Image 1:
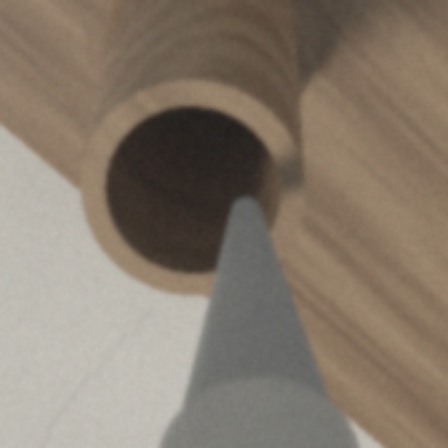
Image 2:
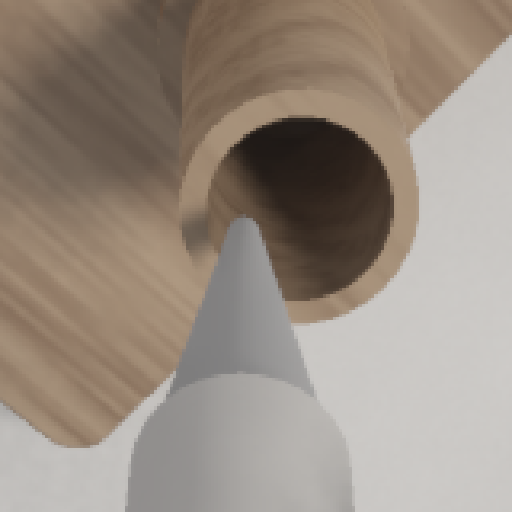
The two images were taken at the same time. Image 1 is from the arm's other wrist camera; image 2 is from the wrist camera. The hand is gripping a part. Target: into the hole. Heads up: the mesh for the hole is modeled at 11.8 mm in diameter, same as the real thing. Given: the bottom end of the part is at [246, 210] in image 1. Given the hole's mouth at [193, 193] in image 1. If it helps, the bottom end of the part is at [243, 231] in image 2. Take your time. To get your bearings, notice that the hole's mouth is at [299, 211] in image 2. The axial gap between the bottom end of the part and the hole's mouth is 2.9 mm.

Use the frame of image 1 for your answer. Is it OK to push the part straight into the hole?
No. Move the part 3.5 mm to the left. Then push it straight in.
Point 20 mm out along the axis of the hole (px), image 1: [184, 338]
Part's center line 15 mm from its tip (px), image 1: [251, 323]
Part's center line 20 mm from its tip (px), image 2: [241, 379]
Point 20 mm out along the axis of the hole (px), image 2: [315, 358]
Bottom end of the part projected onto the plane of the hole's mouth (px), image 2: [243, 212]
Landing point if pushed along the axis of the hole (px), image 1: [246, 192]
